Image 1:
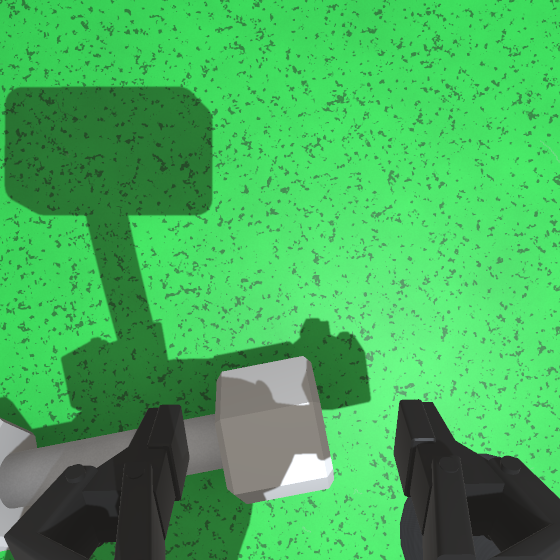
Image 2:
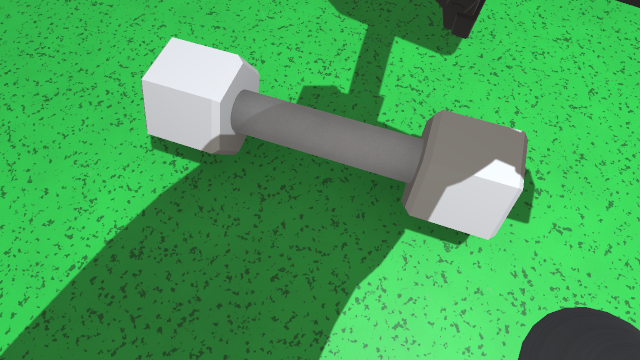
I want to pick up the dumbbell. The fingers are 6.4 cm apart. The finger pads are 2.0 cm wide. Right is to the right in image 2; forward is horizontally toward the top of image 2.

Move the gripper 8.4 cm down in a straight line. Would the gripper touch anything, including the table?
Yes
